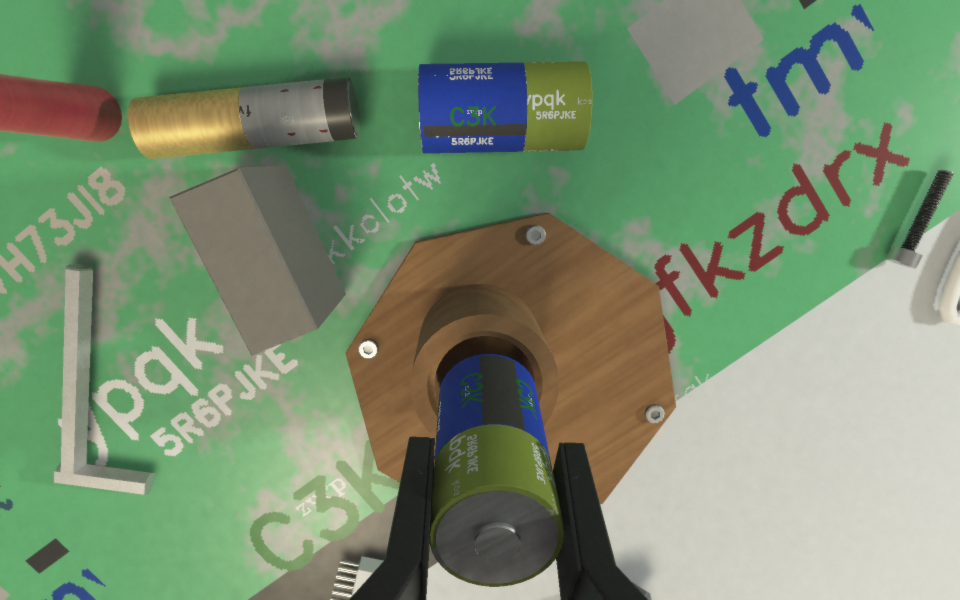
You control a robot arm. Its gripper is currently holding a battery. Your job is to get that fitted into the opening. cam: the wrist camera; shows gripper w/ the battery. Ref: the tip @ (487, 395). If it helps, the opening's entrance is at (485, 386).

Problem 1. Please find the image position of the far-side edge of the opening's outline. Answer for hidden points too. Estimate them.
(490, 432)
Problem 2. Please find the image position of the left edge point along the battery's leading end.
(439, 401)
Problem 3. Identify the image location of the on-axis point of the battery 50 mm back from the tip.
(497, 539)
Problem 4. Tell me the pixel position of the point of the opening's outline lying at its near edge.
(478, 338)
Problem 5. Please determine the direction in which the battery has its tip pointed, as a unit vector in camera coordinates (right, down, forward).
[-0.02, -0.40, 0.91]
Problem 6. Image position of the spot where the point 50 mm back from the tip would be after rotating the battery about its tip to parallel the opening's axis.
(501, 498)
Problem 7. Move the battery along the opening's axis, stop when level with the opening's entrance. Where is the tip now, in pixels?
(486, 382)
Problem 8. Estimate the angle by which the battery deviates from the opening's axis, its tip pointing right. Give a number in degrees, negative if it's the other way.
2
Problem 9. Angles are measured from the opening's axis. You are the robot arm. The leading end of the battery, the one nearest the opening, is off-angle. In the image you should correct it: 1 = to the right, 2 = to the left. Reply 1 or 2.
2
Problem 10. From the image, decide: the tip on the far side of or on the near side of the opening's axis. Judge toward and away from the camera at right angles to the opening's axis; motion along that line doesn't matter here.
Near side
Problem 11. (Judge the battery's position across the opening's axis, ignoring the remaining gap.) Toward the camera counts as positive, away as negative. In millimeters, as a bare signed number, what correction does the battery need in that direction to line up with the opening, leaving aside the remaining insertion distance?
-1.2
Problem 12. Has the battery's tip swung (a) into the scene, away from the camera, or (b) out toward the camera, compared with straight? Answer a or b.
b
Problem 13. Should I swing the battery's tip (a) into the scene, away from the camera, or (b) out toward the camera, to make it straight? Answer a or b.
a
